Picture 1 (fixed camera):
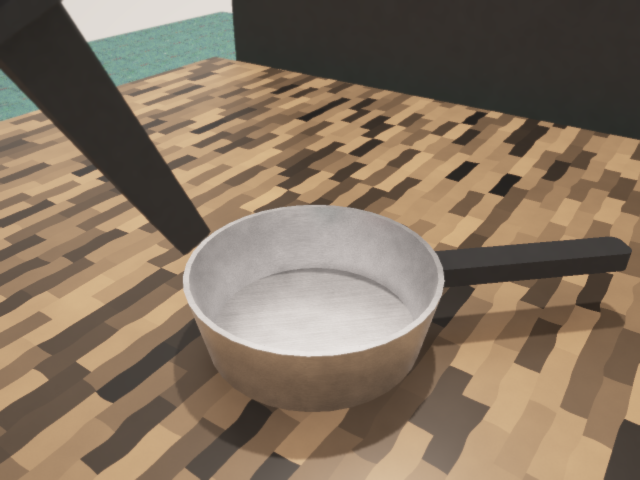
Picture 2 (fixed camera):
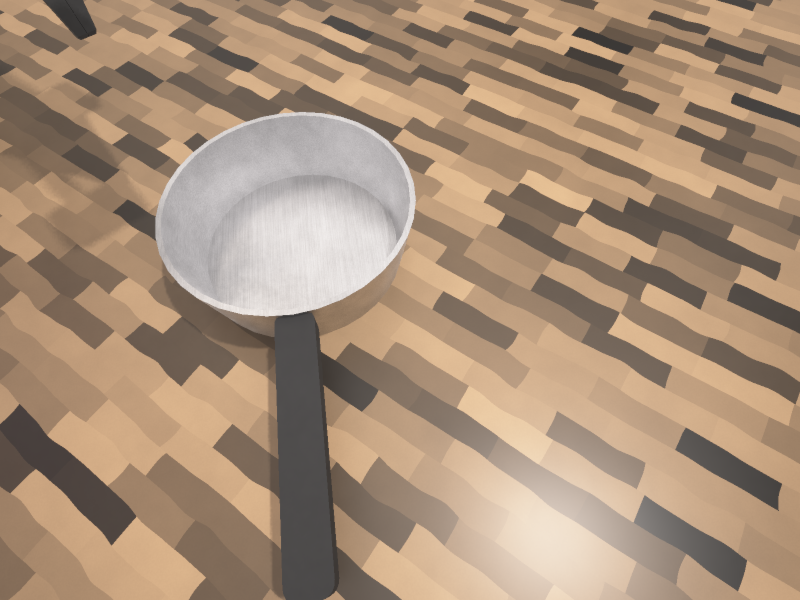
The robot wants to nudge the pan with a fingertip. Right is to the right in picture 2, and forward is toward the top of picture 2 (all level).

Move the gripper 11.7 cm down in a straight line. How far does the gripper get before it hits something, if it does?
All the way
